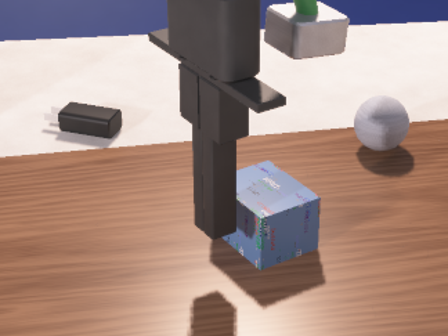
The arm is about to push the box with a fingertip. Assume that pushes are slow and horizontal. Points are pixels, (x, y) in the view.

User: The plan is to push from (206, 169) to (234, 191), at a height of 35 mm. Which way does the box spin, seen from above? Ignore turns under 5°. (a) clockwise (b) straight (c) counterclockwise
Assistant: c

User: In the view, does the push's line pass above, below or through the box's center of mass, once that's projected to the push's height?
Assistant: Below it

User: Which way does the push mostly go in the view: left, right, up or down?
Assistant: right
